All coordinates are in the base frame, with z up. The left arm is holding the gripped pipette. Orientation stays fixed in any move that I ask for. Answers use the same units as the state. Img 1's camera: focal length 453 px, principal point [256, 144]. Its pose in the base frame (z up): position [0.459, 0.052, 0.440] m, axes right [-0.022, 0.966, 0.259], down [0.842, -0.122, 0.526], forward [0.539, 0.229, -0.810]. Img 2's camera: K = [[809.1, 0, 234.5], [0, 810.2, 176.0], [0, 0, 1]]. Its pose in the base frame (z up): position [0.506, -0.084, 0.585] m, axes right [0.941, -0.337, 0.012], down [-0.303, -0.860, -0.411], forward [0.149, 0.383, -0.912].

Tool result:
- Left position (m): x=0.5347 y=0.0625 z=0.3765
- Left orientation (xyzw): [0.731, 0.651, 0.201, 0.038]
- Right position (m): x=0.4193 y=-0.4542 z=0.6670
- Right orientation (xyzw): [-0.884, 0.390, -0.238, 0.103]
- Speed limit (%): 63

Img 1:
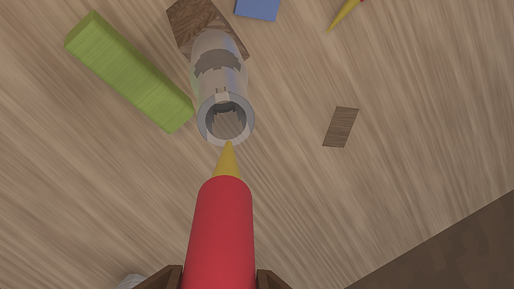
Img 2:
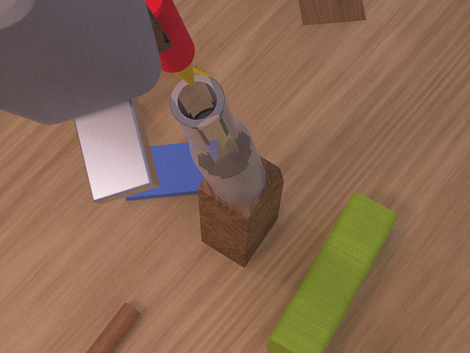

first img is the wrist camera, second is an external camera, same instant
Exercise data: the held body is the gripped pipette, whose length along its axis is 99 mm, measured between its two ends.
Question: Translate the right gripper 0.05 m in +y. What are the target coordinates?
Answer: x=0.4193 y=-0.4042 z=0.6670

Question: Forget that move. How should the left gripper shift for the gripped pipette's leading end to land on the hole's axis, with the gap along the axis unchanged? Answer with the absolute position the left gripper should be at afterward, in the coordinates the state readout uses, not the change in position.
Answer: x=0.5332 y=0.0627 z=0.3762

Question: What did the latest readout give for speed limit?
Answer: 63%
